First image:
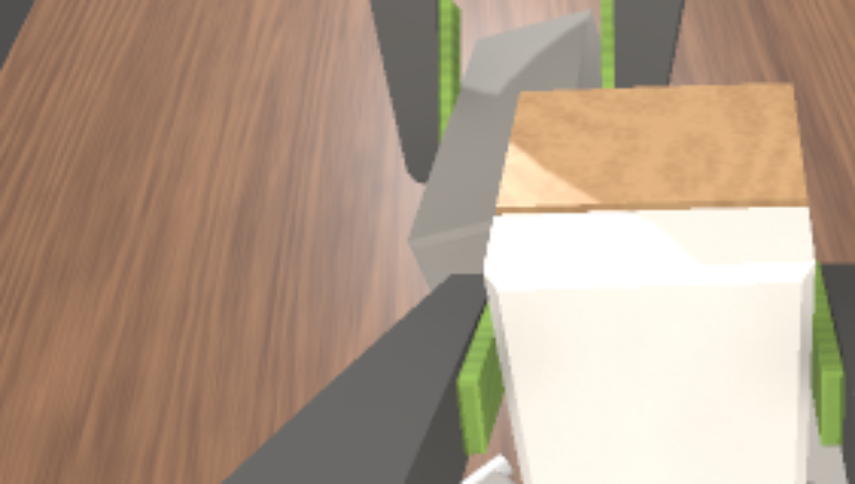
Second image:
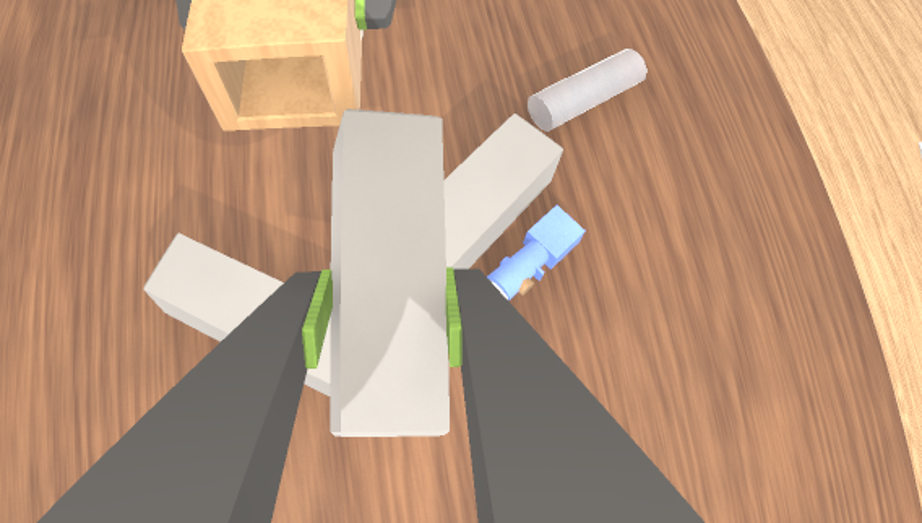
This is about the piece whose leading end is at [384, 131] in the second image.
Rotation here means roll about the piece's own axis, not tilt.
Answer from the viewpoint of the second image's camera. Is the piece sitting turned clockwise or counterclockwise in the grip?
clockwise
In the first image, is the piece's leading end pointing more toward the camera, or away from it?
toward
